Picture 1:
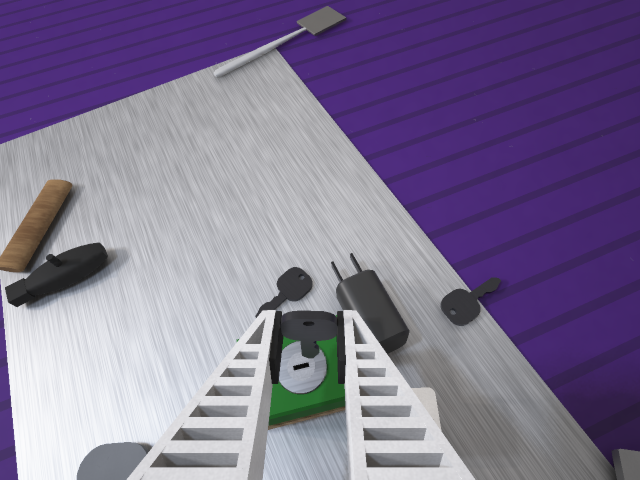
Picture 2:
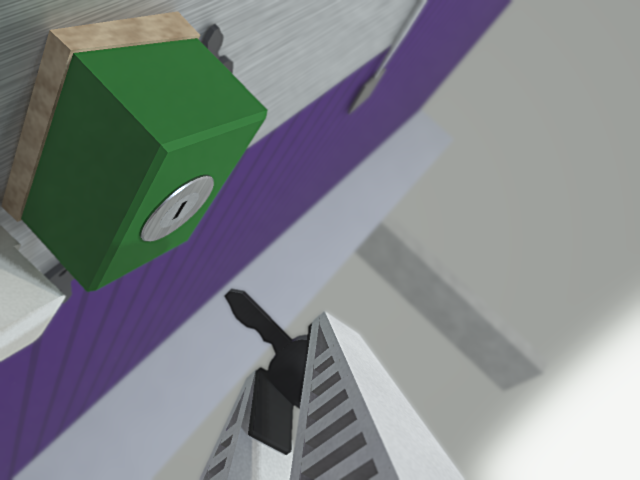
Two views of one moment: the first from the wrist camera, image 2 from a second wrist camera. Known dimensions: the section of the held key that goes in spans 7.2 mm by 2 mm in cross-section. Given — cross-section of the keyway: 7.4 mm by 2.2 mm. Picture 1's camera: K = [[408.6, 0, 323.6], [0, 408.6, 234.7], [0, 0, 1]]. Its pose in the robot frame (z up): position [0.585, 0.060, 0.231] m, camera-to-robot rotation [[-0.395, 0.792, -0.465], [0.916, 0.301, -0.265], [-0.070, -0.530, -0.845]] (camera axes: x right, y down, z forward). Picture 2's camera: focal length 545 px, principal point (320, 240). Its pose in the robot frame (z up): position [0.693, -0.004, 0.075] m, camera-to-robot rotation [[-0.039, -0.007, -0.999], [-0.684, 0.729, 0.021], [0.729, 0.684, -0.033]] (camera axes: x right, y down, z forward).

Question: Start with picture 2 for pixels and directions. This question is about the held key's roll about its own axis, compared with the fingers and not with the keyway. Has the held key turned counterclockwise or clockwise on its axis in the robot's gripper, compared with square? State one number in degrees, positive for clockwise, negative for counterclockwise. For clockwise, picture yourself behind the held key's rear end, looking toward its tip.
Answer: 0
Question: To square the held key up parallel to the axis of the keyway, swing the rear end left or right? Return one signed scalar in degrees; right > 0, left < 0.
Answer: -1
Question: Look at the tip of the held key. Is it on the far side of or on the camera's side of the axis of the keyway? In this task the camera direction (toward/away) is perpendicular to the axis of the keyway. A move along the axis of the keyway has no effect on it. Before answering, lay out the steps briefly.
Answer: Tip at (227, 291), keyway at (179, 210)
Gap along the axis ≈ 24.3 mm
Pushed straight in, it lands at (166, 226)
Its miss has a component of 3.9 px away from the camera
Scale that way ≈ 1.13 px/mm
Offset = 3.9 / 1.13 = 3.5 mm
So: Far side
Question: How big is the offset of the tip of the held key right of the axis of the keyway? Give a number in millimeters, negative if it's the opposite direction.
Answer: -5.6
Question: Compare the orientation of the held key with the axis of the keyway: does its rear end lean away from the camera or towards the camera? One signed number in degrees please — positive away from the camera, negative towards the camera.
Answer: 8
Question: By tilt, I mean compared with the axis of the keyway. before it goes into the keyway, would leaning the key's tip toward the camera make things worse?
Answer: yes
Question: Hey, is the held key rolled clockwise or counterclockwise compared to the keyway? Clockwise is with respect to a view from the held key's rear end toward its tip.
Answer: Clockwise
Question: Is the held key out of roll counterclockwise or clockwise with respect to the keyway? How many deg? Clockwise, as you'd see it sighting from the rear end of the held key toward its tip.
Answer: 13° clockwise
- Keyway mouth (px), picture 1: (301, 366)
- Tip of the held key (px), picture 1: (310, 356)
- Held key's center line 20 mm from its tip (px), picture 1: (309, 338)
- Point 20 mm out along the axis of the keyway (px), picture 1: (296, 357)
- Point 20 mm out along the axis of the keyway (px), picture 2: (230, 264)
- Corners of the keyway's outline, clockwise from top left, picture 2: (182, 202), (187, 200), (177, 217), (171, 220)
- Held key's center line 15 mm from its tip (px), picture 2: (266, 331)
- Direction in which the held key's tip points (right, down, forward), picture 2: [-0.70, -0.72, -0.05]
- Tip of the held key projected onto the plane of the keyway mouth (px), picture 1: (315, 366)
